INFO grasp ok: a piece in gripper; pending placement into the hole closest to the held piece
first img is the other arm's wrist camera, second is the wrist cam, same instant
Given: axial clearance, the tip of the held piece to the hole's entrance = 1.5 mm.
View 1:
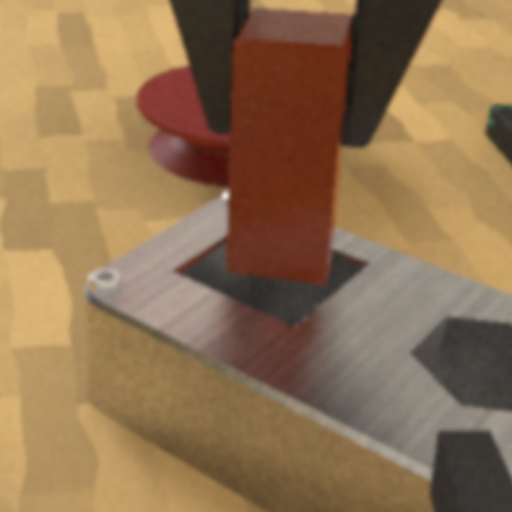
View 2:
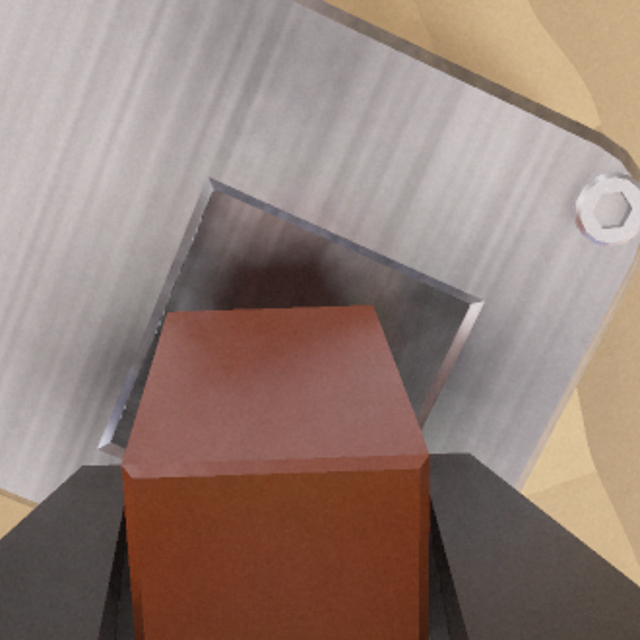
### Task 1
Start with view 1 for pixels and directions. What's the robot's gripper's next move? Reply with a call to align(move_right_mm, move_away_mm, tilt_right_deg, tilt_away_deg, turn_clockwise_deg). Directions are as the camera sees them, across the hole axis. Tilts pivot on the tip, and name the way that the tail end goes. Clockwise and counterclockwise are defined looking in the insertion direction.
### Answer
align(-1.6, -2.3, 1, -1, 25)
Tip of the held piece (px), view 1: (281, 255)
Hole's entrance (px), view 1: (272, 267)
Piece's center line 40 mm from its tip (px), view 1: (294, 61)
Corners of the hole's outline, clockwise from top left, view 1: (178, 270), (254, 219), (365, 263), (293, 323)
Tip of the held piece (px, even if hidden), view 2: (273, 406)
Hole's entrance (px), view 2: (287, 376)
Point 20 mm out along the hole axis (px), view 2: (286, 435)
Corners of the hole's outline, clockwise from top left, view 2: (212, 189), (472, 305), (355, 546), (108, 444)
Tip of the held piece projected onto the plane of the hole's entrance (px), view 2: (274, 402)
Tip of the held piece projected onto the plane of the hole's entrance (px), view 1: (280, 261)
